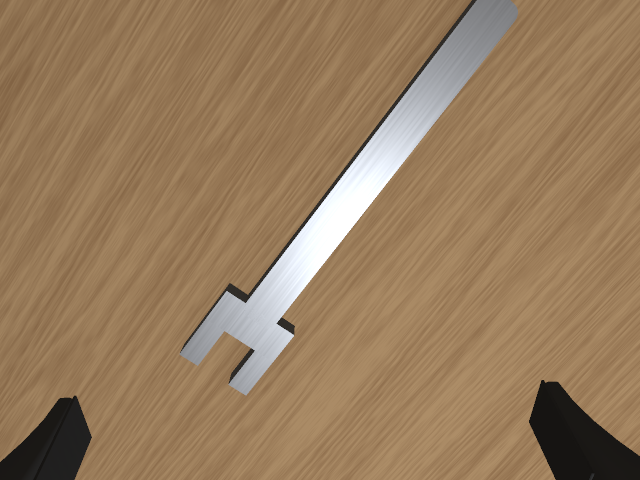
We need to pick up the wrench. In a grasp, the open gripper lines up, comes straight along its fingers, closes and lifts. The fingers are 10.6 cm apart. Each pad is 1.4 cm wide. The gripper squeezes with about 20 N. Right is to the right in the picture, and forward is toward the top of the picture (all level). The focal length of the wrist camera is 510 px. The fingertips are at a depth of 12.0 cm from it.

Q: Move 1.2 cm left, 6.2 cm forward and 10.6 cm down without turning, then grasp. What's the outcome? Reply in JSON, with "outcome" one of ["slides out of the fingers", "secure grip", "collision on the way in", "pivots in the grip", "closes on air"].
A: {"outcome": "closes on air"}

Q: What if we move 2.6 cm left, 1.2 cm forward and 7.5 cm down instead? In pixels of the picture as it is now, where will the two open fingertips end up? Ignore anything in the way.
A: (93, 263) and (381, 255)

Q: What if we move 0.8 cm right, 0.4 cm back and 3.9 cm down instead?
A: (165, 349) and (505, 338)

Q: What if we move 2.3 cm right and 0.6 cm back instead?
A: (184, 435) and (624, 419)

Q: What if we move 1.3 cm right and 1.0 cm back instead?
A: (145, 450) and (583, 434)
